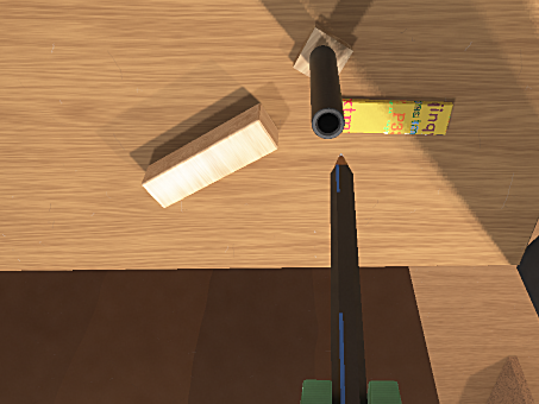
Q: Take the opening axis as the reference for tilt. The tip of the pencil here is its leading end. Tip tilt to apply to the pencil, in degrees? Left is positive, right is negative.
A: +2°
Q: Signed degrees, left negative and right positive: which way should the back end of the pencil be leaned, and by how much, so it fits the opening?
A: +2°
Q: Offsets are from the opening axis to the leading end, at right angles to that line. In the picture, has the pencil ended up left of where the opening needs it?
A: No
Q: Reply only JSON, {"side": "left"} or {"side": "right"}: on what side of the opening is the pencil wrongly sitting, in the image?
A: {"side": "right"}
